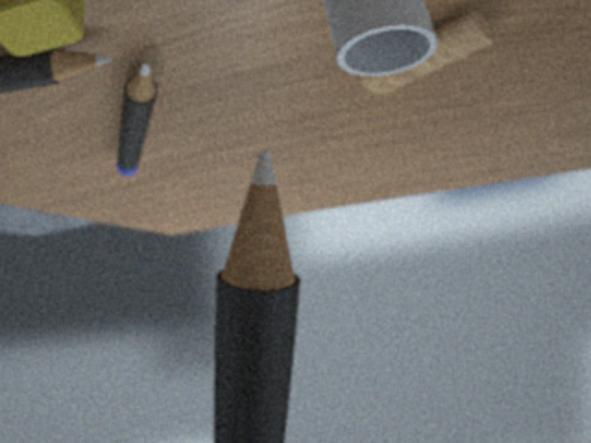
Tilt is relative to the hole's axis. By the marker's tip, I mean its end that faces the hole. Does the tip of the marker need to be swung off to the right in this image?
No.
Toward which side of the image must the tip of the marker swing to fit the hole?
Left
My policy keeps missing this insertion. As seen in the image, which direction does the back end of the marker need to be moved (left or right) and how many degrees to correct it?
Right, 14 degrees
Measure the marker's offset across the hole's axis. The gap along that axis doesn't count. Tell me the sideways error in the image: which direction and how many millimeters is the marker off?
Left, 25 mm
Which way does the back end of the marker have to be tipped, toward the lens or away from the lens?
Toward the lens
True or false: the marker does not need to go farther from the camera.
False
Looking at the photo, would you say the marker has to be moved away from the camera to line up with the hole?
Yes
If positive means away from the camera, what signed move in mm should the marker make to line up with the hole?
+11 mm
